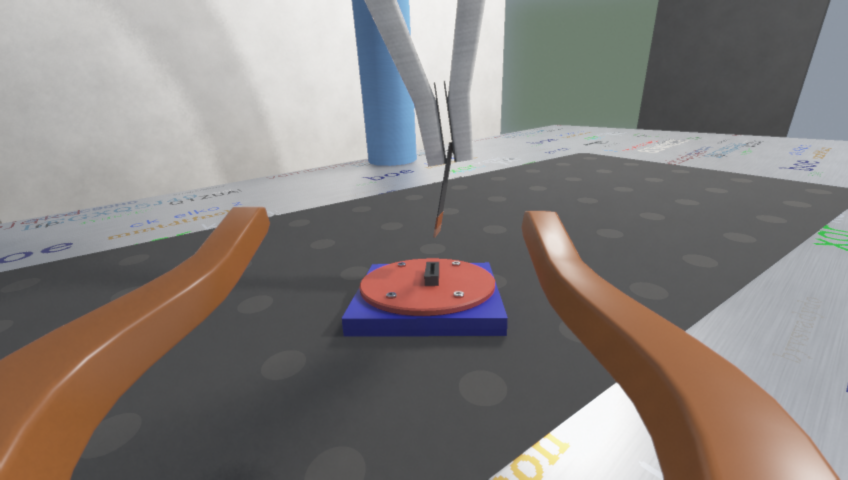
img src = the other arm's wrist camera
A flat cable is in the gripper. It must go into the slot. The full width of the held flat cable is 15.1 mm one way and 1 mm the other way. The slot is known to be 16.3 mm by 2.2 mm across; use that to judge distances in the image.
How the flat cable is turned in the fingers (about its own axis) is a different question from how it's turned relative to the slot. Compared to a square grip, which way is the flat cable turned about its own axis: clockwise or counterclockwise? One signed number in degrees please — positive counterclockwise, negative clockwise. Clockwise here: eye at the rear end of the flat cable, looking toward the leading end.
-9
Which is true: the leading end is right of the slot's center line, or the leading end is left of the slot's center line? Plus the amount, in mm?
3 mm right
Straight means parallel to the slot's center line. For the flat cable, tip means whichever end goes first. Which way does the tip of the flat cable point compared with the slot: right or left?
Left
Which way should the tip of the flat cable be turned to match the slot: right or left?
Right
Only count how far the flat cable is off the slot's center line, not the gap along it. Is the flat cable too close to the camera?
No.
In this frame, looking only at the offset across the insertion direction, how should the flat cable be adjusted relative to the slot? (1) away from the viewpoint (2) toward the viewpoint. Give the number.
2
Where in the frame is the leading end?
(436, 233)
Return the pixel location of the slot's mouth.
(432, 268)
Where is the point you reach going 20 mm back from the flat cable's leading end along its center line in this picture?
(443, 193)
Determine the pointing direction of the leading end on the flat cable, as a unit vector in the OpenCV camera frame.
[-0.15, 0.95, 0.27]
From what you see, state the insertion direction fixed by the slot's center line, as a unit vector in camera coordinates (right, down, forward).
[0.03, 0.96, 0.27]
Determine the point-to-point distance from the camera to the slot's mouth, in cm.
18.4 cm
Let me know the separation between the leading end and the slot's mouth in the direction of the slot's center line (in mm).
16
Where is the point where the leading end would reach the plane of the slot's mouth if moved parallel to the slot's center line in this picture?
(437, 265)
